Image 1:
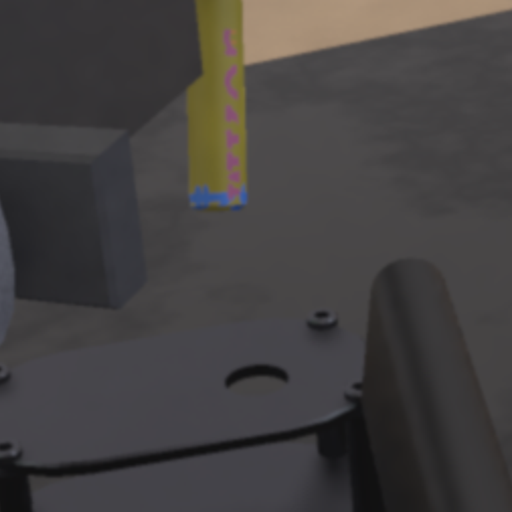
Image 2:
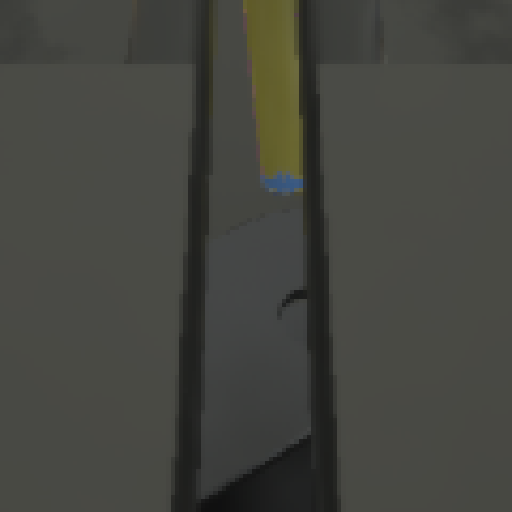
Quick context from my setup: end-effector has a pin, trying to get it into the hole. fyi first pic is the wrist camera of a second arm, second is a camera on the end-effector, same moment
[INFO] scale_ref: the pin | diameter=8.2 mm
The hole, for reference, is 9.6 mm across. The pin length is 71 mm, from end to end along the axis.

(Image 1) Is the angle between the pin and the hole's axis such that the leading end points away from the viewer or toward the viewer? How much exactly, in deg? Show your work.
If it were straight, the pin would be seen about 67° from end-on
It's seen about 90° from end-on
Its upper end leans 90 - 67 = 23° away from the viewer, so its leading end points toward the viewer
So: 23° toward
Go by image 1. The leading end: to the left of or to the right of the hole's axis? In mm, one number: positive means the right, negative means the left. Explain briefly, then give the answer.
Leading end at (218, 211), hole at (256, 379)
Gap along the axis ≈ 27.4 mm
Pushed straight in, it lands at (236, 378)
Its miss has a component of 19.8 px to the left
Scale that way ≈ 6.73 px/mm
Offset = 19.8 / 6.73 = 2.9 mm
So: -2.9
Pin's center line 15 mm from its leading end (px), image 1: (216, 105)
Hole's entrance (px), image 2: (310, 315)
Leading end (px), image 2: (291, 185)
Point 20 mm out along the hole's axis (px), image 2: (313, 221)
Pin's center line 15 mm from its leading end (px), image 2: (281, 80)
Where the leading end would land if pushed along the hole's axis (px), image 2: (289, 316)
